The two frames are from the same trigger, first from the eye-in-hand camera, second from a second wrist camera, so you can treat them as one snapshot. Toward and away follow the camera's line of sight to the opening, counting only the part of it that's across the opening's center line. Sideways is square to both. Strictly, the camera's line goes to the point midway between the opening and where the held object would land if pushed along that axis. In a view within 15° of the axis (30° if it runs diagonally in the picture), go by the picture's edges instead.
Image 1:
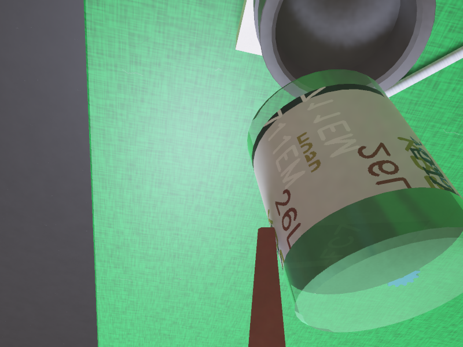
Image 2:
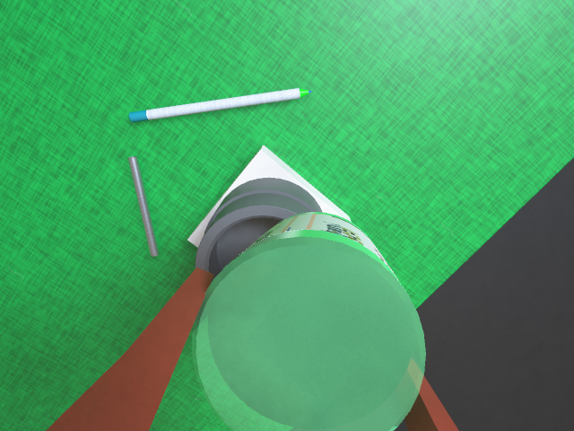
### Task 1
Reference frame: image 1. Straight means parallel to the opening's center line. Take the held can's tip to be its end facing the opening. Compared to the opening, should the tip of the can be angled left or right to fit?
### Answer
Right.
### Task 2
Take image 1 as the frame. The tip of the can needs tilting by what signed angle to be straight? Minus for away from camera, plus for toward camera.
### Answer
-13°
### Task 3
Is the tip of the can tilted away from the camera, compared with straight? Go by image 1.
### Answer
No
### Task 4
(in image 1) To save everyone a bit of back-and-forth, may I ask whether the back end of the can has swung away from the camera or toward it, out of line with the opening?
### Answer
Away
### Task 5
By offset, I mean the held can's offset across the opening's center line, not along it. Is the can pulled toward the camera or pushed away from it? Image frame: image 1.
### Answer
pushed
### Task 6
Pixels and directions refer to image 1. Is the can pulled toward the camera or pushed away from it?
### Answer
pushed
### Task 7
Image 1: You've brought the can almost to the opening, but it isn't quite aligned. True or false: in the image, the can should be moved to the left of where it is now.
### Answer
False
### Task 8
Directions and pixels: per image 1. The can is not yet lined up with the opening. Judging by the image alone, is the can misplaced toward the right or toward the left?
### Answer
Toward the left
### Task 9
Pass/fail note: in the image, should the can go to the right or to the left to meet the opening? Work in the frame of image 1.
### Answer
To the right
